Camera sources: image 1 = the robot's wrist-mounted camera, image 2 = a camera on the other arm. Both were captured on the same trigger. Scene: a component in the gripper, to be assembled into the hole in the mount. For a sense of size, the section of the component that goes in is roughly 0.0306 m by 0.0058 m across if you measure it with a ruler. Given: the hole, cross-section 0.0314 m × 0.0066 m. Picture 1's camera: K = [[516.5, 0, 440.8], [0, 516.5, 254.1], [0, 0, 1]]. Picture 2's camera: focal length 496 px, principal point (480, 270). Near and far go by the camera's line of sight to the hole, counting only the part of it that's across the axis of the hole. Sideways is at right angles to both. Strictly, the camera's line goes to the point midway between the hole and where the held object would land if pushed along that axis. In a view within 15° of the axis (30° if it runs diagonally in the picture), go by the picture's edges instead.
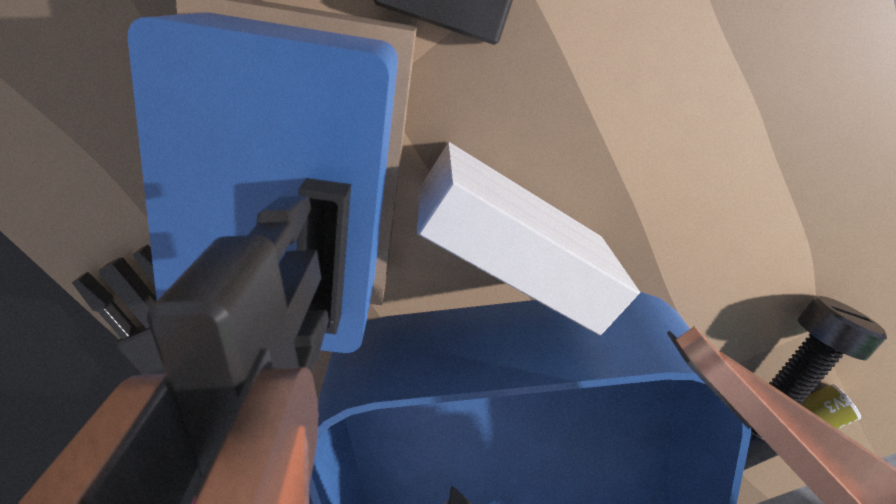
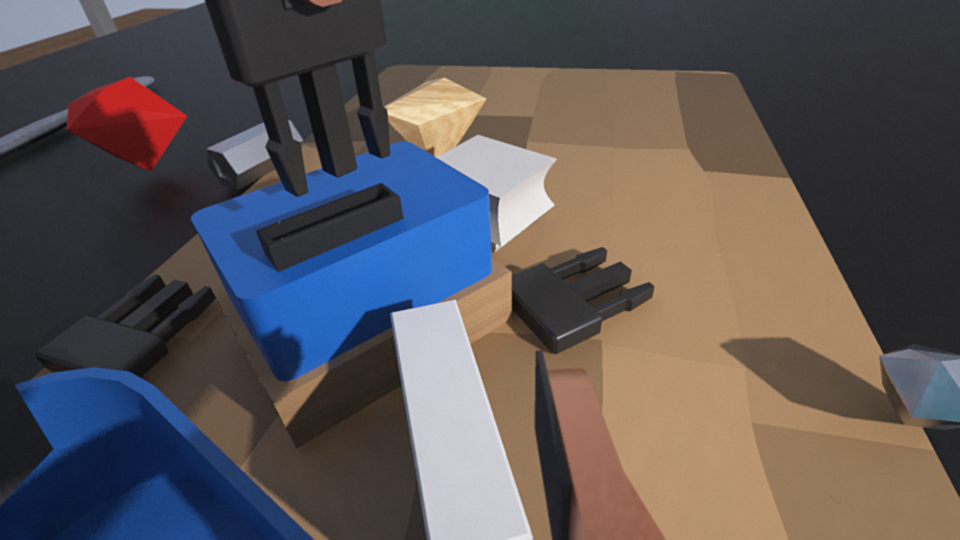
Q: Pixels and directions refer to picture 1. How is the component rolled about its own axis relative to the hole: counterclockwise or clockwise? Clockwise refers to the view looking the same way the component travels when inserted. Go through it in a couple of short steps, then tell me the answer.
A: Across its leading end, its midline runs from (289, 264) to (319, 262)
Matched to the hole, that would run from (289, 261) to (319, 265)
So it's rolled about 11° counterclockwise
Answer: counterclockwise
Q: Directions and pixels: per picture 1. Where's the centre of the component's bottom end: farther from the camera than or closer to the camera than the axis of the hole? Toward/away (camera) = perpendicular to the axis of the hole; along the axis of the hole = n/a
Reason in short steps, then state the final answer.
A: Picture 1: leading end at (304, 263), hole at (318, 267)
Picture 2: leading end at (340, 171), hole at (330, 211)
Let g be the gap along the axis, d the offset away from picture 1's camera, and s the offset to the right in picture 1
s ≈ -2.9 mm
In picture 1 it looks 0.2 mm out along the axis: 0.51 g + 0.86 d + 0.02 s = 0.2
In picture 2 it looks 8.8 mm out along the axis: 0.87 g + 0.01 d - 0.5 s = 8.8
Solving: g = 8.5 mm, d = -4.7 mm
Answer: closer
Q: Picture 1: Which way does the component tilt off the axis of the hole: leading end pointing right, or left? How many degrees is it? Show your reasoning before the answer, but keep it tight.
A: Leading end at (304, 263)
30 mm back along its center line: (255, 358)
If it were straight, that would be at (257, 361)
The difference has a component of 3.1 px left
At about 7.25 px/mm, that's 3.1 / 7.25 = 0.4 mm
Its rear end leans asin(0.4 / 30) = 1° that way, so its leading end points right
Answer: right, 1°
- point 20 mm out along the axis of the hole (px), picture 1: (296, 320)
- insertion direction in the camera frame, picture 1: [-0.01, -0.45, 0.89]
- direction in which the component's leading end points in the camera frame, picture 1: [-0.01, -0.43, 0.90]
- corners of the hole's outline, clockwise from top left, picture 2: (263, 229), (379, 185), (392, 194), (272, 241)
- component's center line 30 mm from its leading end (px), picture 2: (309, 38)
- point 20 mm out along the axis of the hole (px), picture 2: (309, 134)
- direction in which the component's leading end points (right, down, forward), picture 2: [0.04, 0.79, 0.61]
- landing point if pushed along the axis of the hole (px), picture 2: (348, 201)
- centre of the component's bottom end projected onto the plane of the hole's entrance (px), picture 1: (313, 244)
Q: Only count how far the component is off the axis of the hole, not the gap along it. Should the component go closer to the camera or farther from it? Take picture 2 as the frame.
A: Closer
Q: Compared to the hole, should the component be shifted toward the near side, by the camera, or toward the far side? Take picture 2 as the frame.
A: Toward the near side, 2.8 mm.
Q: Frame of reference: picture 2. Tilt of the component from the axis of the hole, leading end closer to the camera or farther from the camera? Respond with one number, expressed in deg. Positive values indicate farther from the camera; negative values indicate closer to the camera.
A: -1
